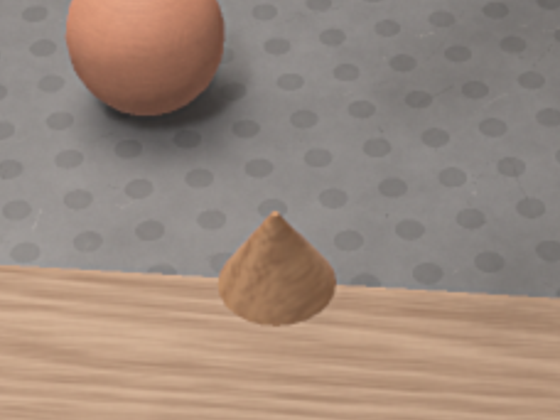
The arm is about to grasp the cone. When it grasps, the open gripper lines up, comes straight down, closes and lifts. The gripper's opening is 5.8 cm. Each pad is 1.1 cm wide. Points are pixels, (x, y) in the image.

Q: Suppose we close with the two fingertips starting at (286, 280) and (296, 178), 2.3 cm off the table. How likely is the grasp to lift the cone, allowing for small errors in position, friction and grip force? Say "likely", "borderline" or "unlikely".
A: borderline
